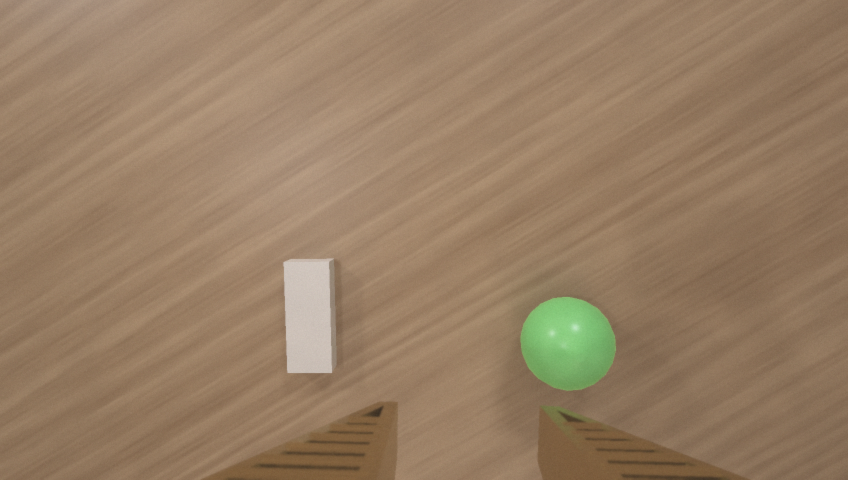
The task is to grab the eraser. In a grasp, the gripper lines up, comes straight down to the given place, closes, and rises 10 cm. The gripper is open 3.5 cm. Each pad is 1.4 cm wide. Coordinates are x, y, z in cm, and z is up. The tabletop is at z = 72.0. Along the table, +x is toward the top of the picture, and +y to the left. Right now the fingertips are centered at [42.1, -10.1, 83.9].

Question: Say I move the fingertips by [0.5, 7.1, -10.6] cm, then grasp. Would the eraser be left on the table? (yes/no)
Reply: yes

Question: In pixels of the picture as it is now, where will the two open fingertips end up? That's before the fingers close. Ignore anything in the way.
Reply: [262, 310] and [337, 312]

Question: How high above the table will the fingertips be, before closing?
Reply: 1.4 cm
